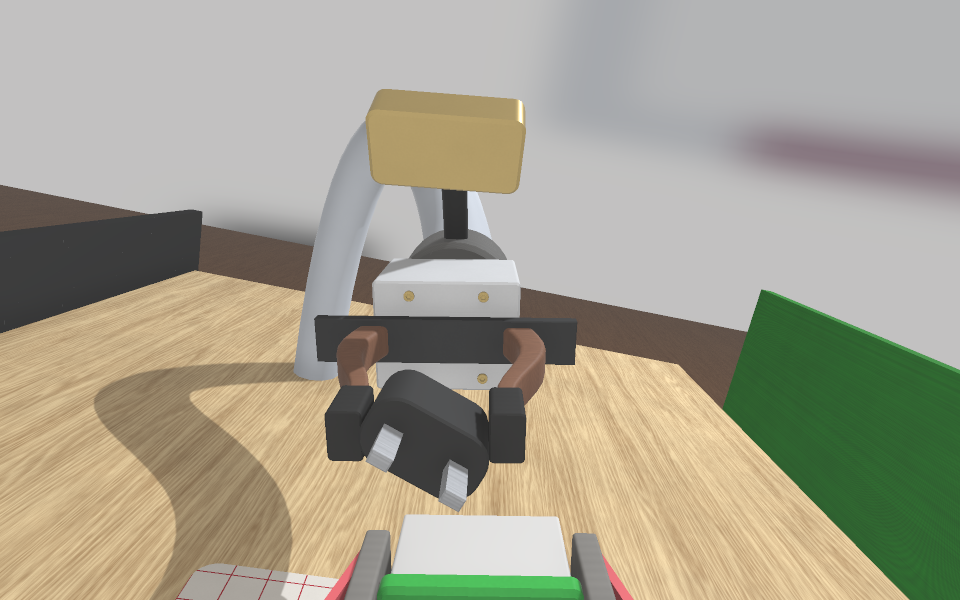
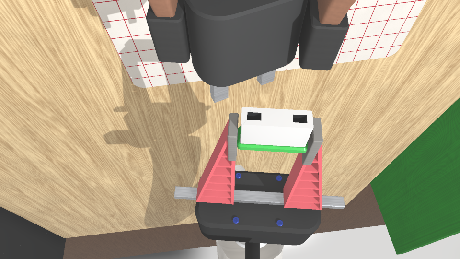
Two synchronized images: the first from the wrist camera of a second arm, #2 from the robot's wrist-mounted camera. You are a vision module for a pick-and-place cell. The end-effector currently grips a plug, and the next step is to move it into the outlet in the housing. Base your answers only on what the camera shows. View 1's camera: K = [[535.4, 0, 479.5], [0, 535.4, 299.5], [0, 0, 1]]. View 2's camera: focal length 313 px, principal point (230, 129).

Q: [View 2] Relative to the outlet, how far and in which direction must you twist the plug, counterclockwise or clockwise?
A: Twist it 30° clockwise.

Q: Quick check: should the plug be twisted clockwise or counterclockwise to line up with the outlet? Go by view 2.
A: clockwise

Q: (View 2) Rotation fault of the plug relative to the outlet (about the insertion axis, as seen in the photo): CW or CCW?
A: CCW

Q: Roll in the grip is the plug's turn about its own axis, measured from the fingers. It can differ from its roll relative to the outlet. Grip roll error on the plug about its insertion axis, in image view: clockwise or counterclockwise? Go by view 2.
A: counterclockwise

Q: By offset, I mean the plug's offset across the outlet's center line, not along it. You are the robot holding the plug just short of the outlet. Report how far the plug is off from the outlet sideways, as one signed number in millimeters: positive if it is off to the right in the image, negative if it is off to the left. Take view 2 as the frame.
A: -17.2 mm

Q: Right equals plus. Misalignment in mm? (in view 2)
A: -17.2 mm

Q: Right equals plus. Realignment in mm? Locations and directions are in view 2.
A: 17.2 mm

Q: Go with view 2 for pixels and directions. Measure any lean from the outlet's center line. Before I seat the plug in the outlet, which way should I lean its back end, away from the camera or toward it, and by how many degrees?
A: Toward the camera, by 3 degrees.

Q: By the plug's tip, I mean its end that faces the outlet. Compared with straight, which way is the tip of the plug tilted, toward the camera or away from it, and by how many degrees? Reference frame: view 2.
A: Toward the camera, 3°
